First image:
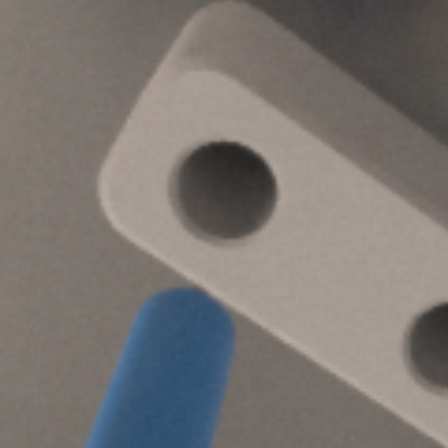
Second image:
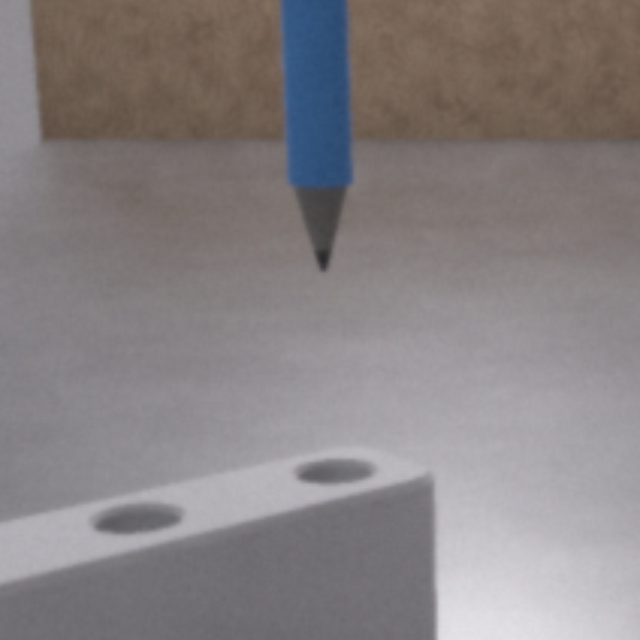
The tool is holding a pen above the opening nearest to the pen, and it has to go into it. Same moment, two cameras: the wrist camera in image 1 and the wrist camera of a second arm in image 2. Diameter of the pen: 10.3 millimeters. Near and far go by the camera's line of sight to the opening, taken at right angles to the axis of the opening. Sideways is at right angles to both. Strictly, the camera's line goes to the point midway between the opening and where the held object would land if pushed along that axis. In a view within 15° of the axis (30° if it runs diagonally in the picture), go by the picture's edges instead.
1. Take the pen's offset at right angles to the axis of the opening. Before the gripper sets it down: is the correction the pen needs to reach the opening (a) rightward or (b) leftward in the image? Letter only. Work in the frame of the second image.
a
